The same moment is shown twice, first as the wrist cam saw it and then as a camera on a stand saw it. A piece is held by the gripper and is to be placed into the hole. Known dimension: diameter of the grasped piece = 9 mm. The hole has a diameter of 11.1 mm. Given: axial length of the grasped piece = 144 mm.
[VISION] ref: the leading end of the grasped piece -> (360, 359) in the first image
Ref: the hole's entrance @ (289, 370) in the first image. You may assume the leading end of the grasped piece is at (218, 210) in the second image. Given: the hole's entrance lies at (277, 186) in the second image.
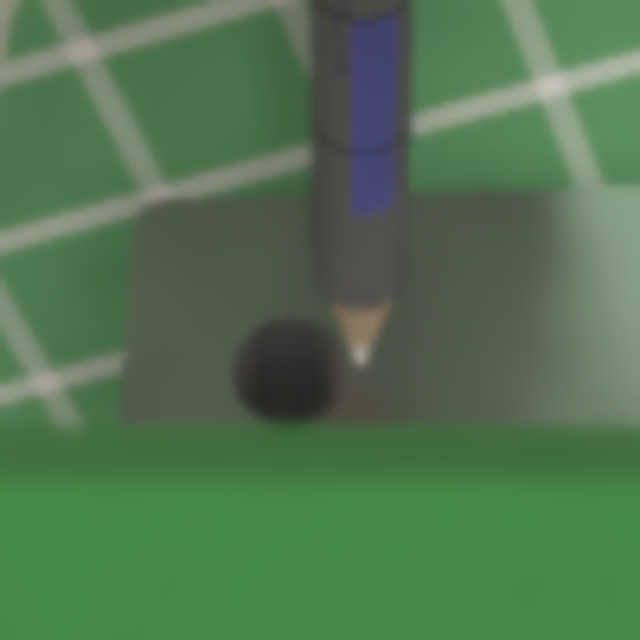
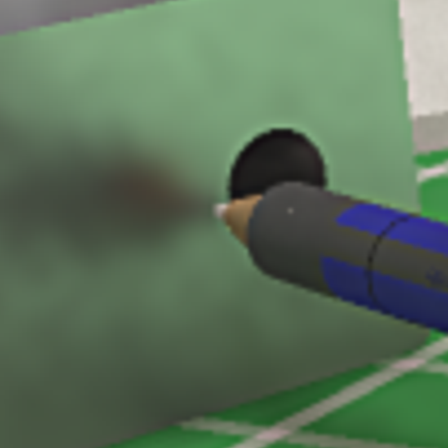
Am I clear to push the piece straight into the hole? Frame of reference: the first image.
Not yet. Shift the piece 0.68 cm to the left and 0.09 cm toward the viewer. Then push it straight in.
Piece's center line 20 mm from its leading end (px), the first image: (360, 205)
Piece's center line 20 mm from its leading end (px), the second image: (338, 246)
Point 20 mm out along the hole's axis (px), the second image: (399, 219)
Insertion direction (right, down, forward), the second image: [-0.65, -0.20, 0.73]
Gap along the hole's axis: 0.02 cm
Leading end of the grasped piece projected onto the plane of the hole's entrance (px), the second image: (217, 209)
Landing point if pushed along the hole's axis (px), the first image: (360, 360)
